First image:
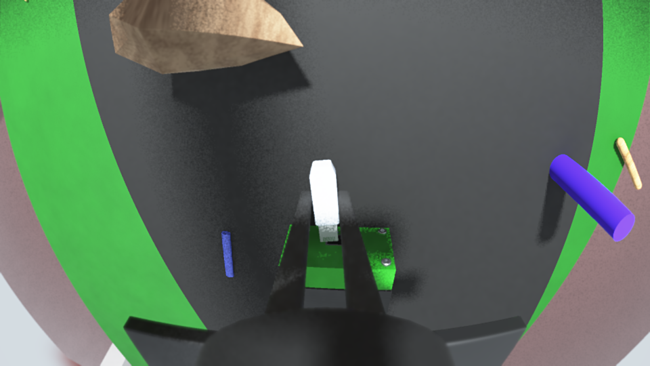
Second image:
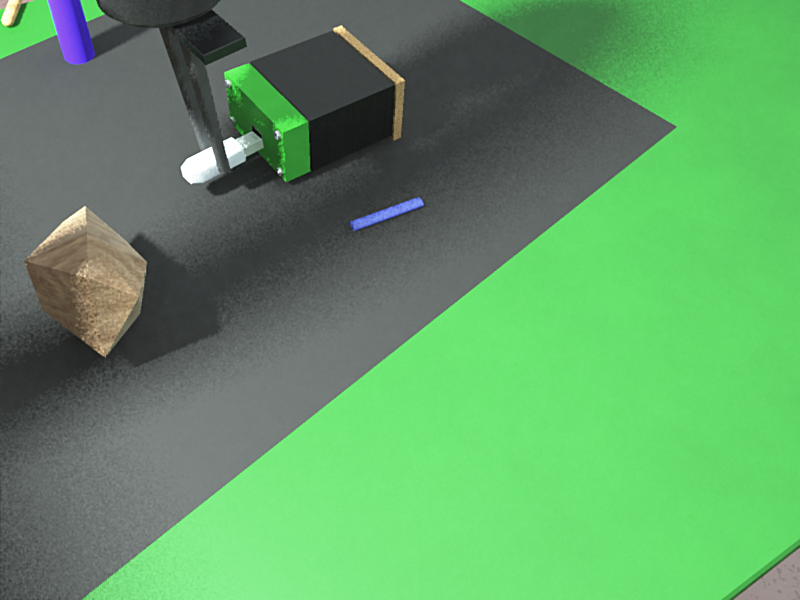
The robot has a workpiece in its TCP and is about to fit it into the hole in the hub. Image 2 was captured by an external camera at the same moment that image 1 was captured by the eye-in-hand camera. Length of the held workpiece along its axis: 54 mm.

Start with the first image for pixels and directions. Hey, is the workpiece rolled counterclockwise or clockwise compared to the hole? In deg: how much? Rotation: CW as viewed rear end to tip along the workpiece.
Counterclockwise, 4°
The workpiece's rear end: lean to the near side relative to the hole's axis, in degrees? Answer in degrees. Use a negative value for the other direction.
0
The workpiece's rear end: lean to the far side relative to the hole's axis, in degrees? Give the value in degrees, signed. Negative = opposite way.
0
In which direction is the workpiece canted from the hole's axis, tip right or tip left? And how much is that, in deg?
Right, 5°
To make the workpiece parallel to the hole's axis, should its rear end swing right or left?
Right
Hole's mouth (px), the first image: (336, 240)
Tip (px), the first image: (329, 238)
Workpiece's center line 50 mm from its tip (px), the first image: (322, 170)
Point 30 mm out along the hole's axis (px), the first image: (337, 203)
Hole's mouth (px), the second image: (256, 134)
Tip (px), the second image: (258, 139)
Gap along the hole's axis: 2.1 mm
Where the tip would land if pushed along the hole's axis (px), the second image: (260, 138)
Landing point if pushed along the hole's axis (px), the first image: (329, 240)
